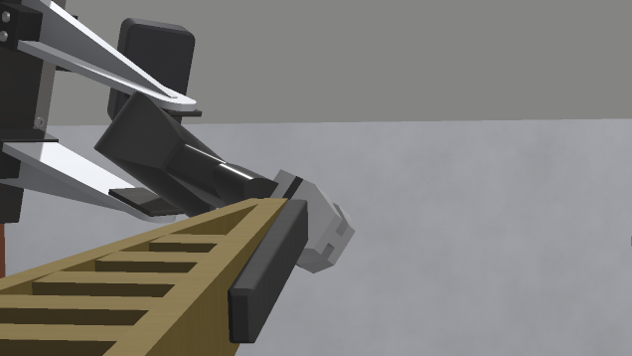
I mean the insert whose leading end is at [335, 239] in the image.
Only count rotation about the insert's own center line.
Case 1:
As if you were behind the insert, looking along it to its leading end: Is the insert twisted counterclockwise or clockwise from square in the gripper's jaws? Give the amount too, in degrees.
31° counterclockwise
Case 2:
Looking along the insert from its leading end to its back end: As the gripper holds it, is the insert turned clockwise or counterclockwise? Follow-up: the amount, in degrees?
31° clockwise
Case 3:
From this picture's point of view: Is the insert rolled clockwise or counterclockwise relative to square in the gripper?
Clockwise
